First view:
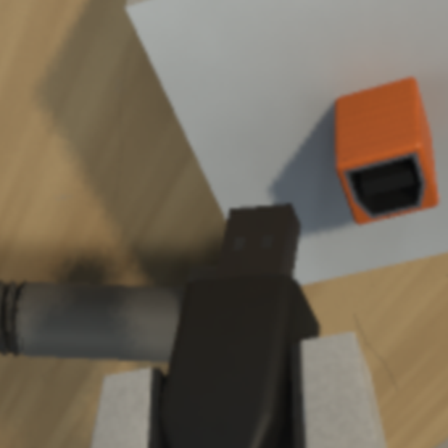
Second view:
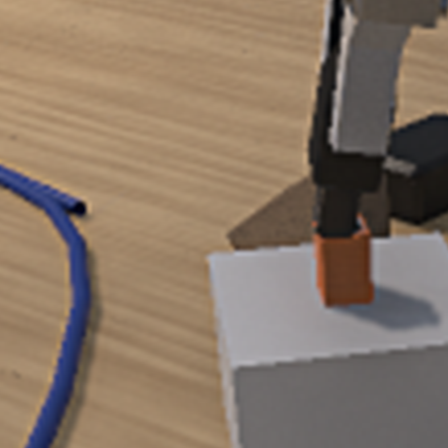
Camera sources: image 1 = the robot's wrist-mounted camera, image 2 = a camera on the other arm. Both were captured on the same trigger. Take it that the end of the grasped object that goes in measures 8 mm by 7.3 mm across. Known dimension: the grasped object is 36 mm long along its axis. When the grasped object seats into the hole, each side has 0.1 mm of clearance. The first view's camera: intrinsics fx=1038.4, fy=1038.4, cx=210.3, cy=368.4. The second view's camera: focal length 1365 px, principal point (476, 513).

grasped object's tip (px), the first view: (269, 222)
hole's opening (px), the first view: (387, 187)
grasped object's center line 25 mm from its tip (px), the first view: (237, 400)
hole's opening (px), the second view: (341, 226)
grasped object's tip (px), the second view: (332, 227)
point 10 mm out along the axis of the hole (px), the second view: (339, 179)
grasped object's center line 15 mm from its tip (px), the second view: (345, 158)
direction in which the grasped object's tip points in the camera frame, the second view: [-0.23, 0.72, 0.66]
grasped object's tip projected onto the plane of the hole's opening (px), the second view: (334, 256)
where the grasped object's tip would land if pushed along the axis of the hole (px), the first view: (270, 192)
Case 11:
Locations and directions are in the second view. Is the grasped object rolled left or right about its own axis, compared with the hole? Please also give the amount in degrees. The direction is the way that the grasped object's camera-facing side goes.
left, 3 degrees
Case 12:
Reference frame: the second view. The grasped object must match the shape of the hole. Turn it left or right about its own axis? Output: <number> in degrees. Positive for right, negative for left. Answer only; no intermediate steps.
3
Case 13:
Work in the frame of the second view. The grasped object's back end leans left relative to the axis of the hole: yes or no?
no
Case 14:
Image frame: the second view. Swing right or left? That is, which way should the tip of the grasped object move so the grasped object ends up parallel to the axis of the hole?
right
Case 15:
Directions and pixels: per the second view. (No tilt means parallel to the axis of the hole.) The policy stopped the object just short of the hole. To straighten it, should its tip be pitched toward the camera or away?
Its tip should be pitched toward the camera.
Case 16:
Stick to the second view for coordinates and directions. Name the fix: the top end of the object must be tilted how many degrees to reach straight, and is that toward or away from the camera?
9 degrees away from the camera
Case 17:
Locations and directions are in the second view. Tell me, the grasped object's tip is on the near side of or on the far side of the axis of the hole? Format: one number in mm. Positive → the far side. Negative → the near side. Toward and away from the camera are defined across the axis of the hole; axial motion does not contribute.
-14.7
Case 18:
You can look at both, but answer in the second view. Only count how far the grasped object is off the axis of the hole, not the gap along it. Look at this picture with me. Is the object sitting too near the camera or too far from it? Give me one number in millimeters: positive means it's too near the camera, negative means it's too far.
+14.7 mm
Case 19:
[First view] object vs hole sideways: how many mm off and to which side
14.8 mm, left
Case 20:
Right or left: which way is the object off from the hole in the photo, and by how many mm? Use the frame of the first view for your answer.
Left, 14.8 mm
